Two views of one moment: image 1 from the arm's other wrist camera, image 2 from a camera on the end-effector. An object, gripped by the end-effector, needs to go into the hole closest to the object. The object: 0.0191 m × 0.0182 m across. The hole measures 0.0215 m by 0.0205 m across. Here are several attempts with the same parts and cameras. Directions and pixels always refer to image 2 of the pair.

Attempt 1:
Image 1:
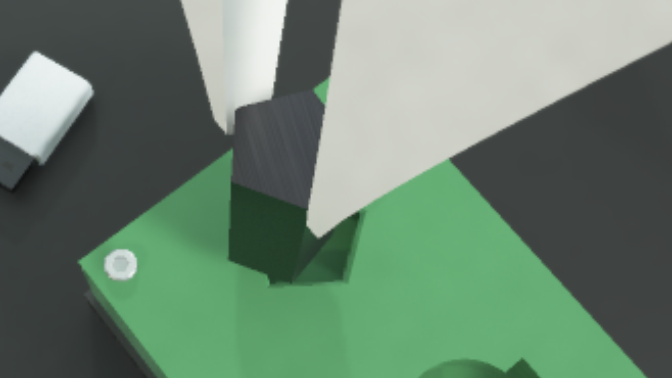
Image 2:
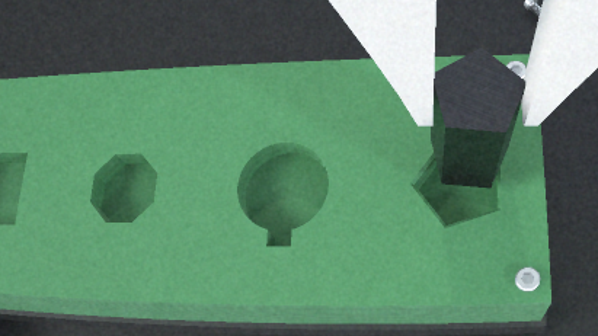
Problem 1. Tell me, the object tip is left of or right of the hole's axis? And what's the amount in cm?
right, 0.2 cm
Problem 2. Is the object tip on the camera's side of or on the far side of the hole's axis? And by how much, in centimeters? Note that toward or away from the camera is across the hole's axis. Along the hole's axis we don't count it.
far side, 0.5 cm
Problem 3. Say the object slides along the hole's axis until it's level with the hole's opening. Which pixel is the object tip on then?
[468, 162]
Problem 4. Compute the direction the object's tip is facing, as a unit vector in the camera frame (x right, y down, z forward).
[-0.01, 0.36, 0.93]
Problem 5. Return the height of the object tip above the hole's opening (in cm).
0.5 cm

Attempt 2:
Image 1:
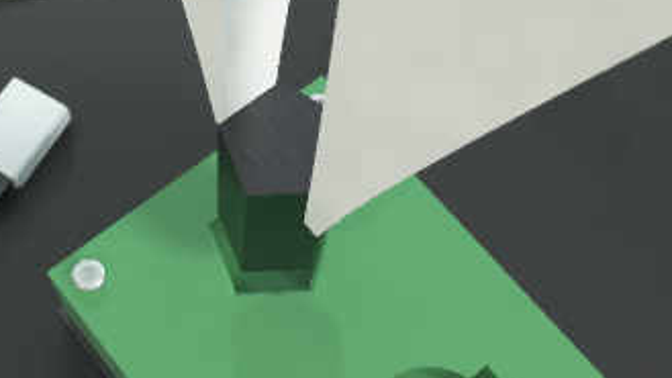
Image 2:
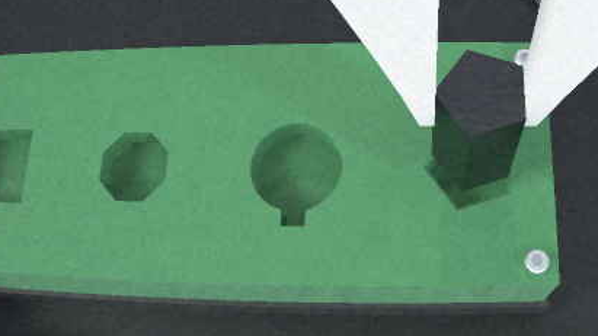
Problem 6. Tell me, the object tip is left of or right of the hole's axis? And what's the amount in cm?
0.0 cm
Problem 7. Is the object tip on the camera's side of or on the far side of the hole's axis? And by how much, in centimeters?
0.0 cm
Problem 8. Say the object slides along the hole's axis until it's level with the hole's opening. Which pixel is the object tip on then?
[471, 166]
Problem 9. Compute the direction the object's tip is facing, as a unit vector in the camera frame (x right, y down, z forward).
[-0.01, 0.36, 0.93]
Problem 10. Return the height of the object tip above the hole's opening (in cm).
0.9 cm

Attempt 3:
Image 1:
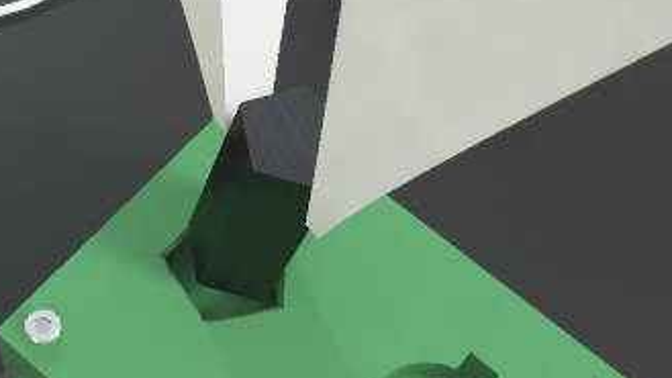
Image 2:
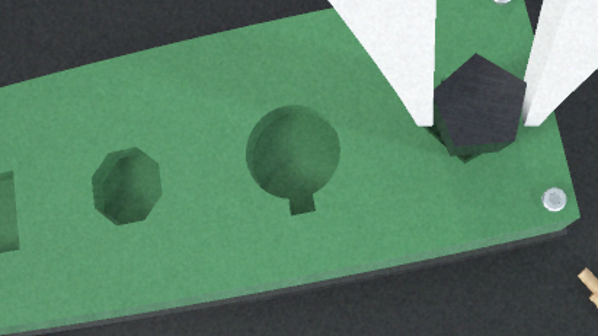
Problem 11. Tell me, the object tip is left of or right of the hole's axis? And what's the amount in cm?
right, 0.1 cm
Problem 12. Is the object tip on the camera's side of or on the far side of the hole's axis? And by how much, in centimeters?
camera's side, 0.2 cm
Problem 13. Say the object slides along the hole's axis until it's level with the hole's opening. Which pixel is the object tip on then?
[470, 122]
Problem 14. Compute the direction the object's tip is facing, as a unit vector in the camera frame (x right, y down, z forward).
[0.00, 0.07, 1.00]
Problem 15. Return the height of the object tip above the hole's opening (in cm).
0.2 cm
